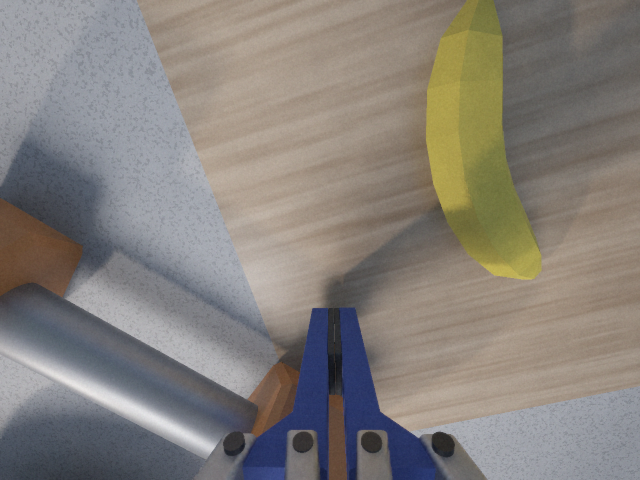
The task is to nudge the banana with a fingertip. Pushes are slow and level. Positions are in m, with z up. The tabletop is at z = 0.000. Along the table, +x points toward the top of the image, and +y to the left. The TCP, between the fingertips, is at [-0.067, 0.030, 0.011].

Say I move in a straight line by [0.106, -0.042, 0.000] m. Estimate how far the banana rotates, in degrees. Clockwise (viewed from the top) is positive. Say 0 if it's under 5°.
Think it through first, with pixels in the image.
The push goes from [334, 325] to [465, 44].
In the image, it goes mostly up.
The center of mass is at [479, 166].
The push's line passes left of the center of mass.
Pushing up, left of the center of mass, turns it clockwise.
Answer: 22
